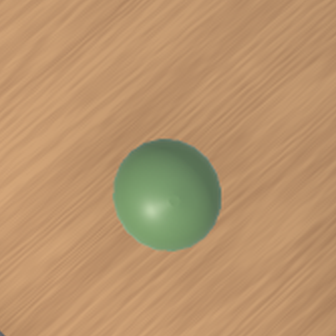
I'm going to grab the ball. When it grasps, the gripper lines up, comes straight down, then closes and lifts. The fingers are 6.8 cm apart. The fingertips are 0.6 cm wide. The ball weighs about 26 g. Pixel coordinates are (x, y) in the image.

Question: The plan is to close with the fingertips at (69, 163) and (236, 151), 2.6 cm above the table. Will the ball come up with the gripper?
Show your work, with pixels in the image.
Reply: Way in: clear.
The fingers overlap it by 1.4 cm from their tips.
They meet a corner or a slope.
That's too steep for friction to hold.
Answer: No
